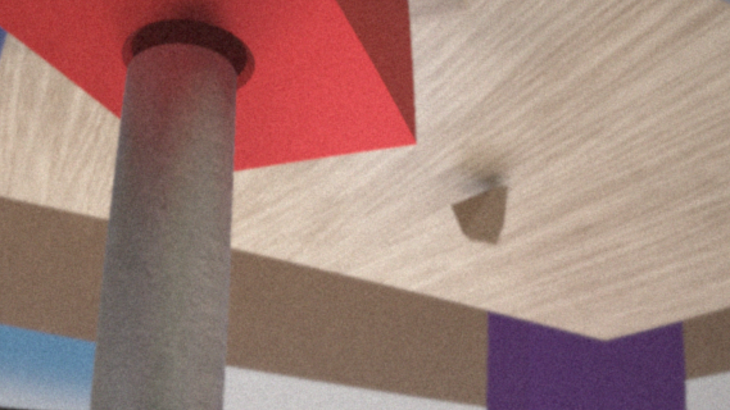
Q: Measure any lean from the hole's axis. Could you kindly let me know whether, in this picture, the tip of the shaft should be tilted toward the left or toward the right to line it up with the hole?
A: The tip should be tilted toward the right.
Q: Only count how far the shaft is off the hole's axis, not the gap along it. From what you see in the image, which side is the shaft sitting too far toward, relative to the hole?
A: The left
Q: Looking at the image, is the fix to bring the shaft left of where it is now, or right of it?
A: The fix is to bring it right.
